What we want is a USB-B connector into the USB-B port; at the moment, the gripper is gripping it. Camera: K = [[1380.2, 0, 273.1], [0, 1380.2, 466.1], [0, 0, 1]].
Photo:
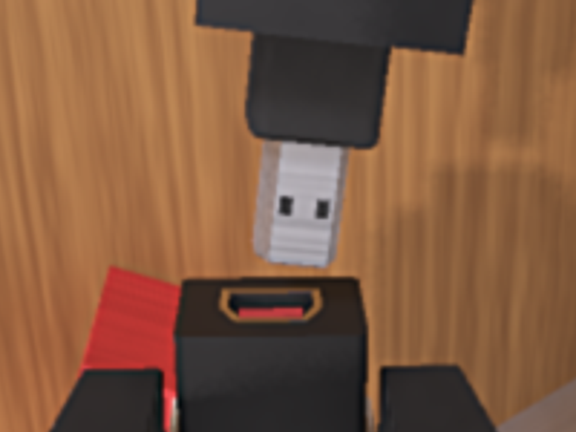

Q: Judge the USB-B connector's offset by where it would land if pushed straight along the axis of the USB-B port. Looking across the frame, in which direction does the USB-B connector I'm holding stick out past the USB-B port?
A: To the right.
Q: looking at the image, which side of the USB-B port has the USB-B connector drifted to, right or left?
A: right
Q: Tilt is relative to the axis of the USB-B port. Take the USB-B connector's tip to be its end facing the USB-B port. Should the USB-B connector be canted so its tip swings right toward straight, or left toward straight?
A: Right
